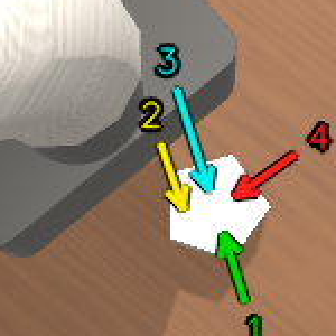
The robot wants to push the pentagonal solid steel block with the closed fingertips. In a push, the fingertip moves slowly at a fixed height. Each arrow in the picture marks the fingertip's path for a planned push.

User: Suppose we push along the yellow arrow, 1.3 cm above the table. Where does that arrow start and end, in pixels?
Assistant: From (161, 145) to (182, 207)

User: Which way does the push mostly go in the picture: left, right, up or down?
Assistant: down

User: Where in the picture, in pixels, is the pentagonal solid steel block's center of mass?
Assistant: (215, 208)

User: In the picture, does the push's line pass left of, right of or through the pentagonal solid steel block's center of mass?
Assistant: Left of it

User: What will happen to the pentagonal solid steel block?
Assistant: It slides, and turns counterclockwise by about 30° (seen from above).
